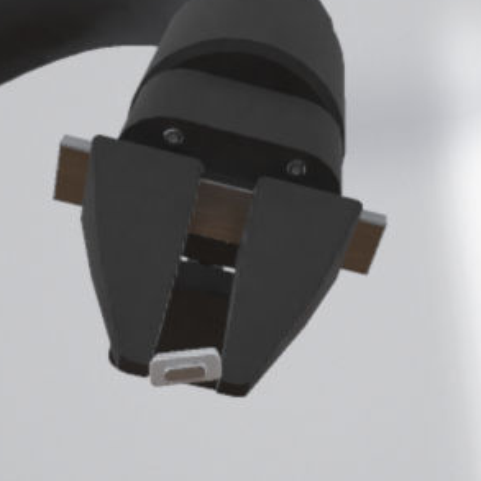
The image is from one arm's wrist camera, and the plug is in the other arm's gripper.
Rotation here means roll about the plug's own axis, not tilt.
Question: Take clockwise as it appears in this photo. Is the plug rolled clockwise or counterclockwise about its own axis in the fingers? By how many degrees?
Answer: 19° counterclockwise
